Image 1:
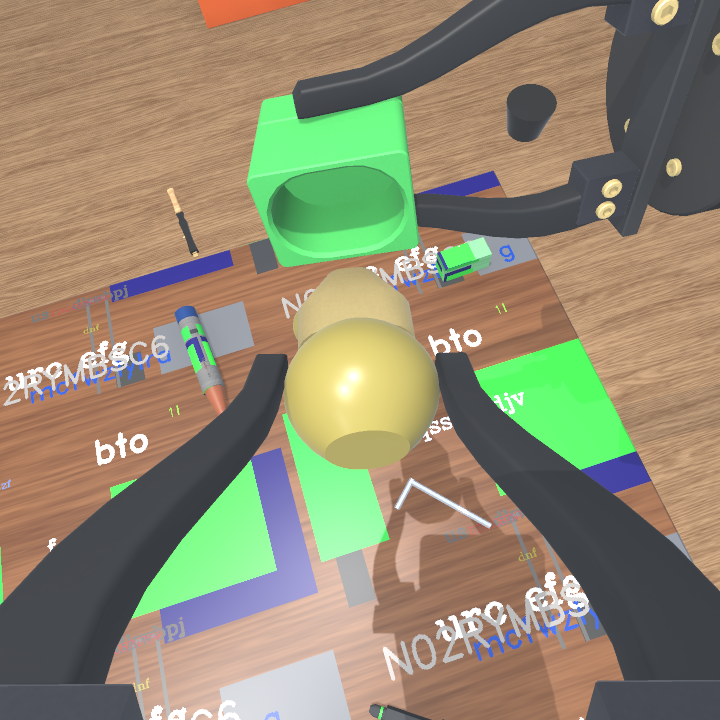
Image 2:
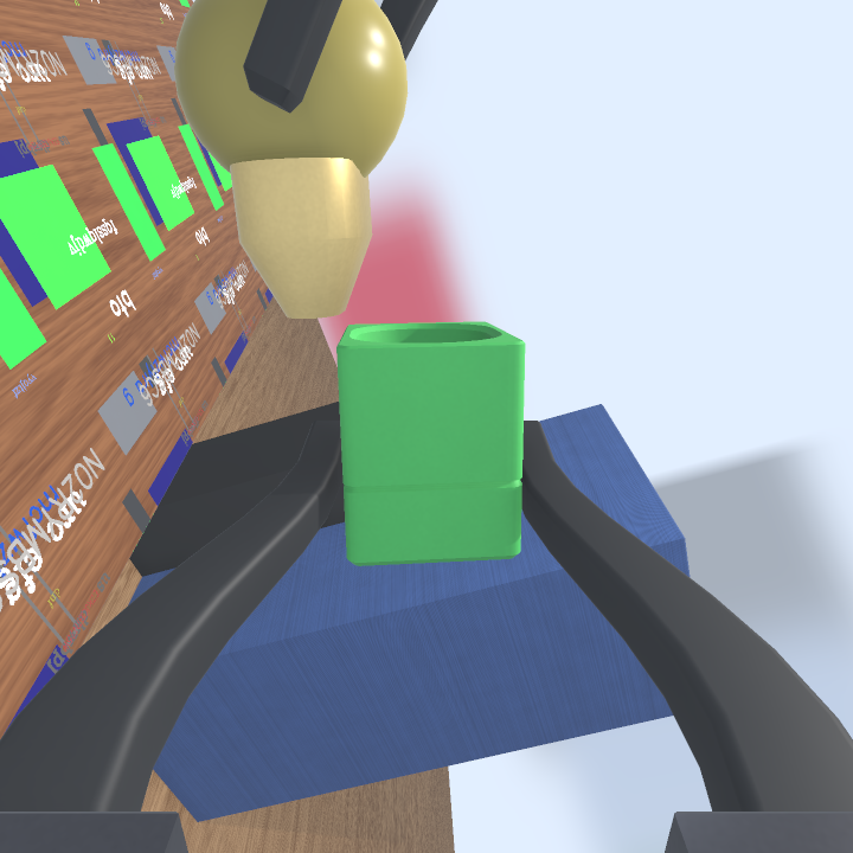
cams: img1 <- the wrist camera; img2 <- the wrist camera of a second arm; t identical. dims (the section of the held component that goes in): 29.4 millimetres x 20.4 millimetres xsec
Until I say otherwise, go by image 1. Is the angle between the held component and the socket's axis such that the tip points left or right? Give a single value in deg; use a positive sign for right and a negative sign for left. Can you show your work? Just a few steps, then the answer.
Tip at [350, 280]
50 mm back along its center line: [366, 444]
If it were straight, that would be at [350, 442]
The difference has a component of 16.2 px right
At about 4.58 px/mm, that's 16.2 / 4.58 = 3.5 mm
Its rear end leans asin(3.5 / 50) = 4° that way, so its tip points left
Final answer: -4
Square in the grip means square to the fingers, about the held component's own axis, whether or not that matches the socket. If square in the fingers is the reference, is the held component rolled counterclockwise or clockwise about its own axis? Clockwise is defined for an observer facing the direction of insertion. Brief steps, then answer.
Across its tip, its midline runs from [325, 282] to [375, 278]
Square in the fingers, that would run from [325, 281] to [375, 278]
So it's rolled about 2° counterclockwise
Final answer: Counterclockwise
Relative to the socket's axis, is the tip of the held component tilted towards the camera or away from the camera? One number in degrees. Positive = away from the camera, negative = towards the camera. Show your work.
If it were straight, the held component would be seen about 44° from end-on
It's seen about 46° from end-on
Its rear end leans 46 - 44 = 2° away from the camera, so its tip points towards the camera
Final answer: -2
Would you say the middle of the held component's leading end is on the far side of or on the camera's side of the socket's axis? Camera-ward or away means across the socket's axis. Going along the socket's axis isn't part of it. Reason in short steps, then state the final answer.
Image 1: tip at [350, 280], socket at [337, 215]
Image 2: tip at [316, 313], socket at [424, 331]
Let g be the gap along the axis, d the offset away from image 1's camera, and s the offset to the right in image 1
s ≈ 3.4 mm
In image 1 it looks 17.0 mm out along the axis: 0.62 g + 0.79 d - 0.02 s = 17.0
In image 2 it looks 3.6 mm out along the axis: 1.0 g + 0.01 d - 0.1 s = 3.6
Solving: g = 3.8 mm, d = 18.7 mm
Final answer: Far side
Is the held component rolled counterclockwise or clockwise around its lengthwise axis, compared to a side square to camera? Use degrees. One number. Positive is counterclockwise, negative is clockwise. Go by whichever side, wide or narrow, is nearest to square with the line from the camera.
-1
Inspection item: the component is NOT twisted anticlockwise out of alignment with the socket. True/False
True
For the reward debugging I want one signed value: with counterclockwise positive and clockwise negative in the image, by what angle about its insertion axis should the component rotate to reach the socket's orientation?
8°
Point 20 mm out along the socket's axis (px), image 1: [336, 271]
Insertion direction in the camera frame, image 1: [-0.01, -0.80, 0.60]
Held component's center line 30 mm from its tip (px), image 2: [299, 129]
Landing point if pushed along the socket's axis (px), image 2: [318, 333]
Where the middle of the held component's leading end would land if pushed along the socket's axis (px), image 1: [350, 270]
